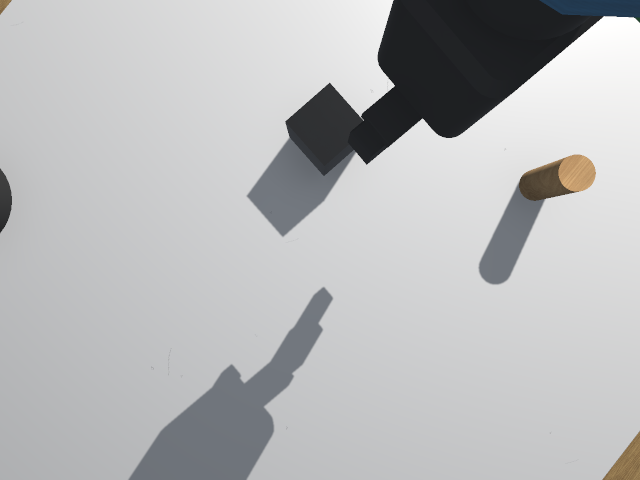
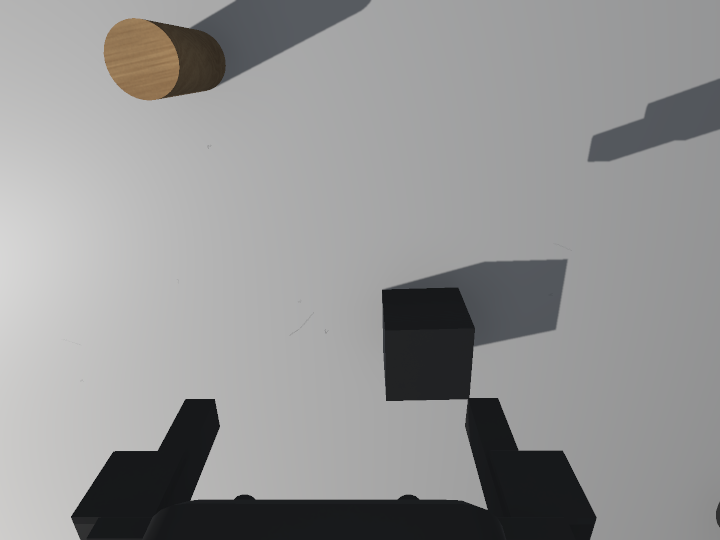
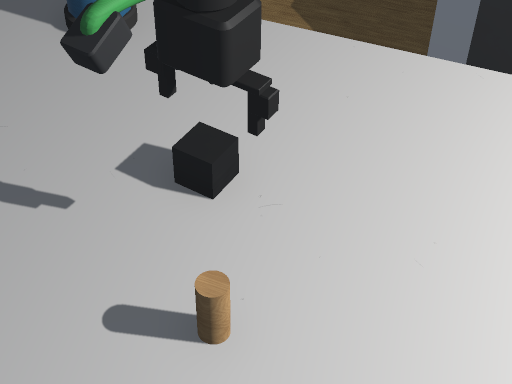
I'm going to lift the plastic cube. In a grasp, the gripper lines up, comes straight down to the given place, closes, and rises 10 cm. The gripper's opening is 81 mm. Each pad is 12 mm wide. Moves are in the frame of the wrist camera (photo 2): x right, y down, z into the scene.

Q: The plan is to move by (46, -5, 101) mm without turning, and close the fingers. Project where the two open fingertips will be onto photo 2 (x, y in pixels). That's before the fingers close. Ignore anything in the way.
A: (358, 344) and (505, 343)

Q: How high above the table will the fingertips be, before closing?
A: 35 mm

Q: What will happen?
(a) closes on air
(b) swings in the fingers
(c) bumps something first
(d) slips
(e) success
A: e
